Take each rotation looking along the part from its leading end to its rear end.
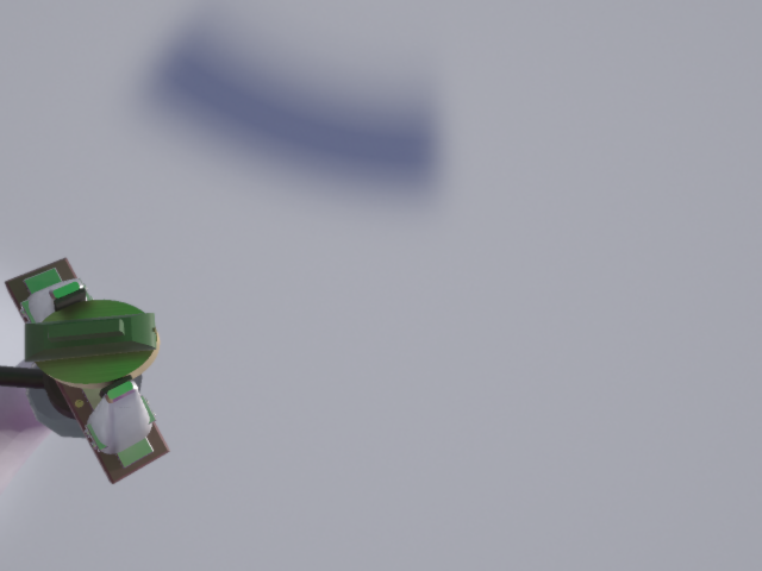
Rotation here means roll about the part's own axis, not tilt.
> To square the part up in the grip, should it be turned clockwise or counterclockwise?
Counterclockwise
